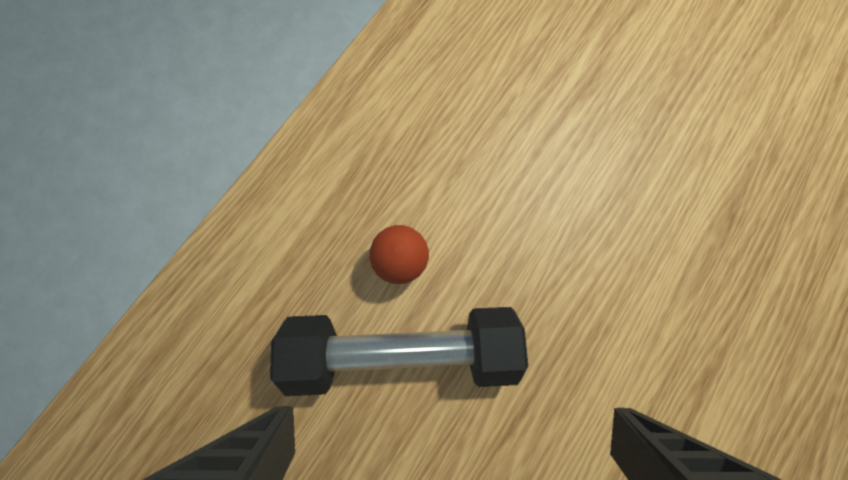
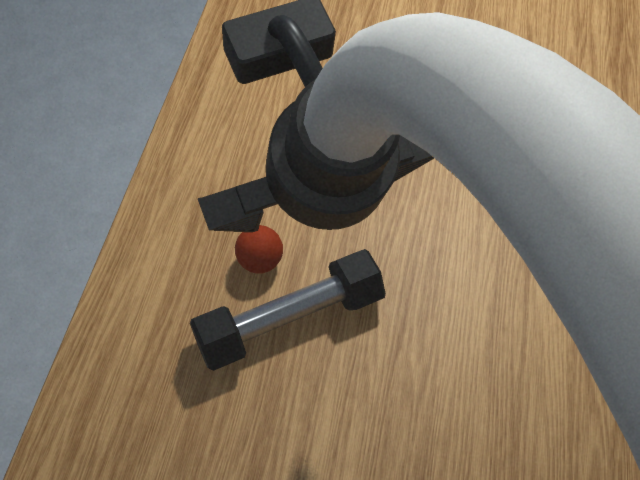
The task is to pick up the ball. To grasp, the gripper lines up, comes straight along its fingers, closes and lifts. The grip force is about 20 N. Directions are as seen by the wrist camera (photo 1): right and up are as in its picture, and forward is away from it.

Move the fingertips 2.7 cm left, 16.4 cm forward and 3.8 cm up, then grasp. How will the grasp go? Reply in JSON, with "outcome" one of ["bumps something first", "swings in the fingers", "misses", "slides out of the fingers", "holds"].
{"outcome": "holds"}
